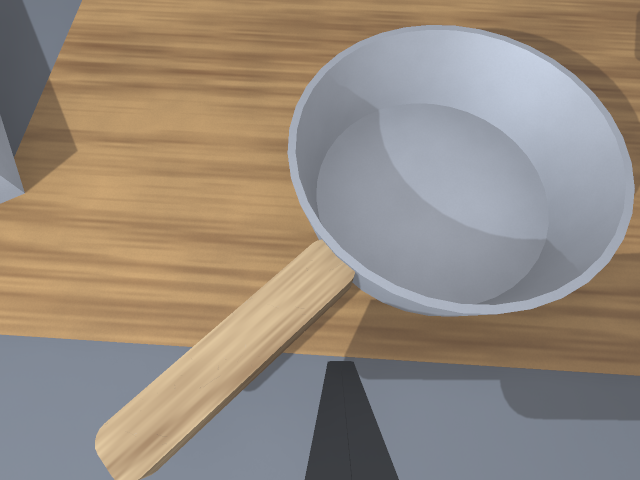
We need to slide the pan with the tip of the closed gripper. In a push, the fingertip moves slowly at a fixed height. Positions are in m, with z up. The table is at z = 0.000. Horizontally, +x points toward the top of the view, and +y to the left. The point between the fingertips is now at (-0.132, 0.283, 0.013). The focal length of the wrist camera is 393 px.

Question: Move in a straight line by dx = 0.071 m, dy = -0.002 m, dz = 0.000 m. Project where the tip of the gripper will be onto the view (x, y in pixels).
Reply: (340, 216)

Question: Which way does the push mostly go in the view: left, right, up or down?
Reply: up

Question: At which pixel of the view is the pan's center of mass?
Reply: (428, 190)

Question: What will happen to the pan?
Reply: It slides, and turns clockwise by about 20° (seen from above).
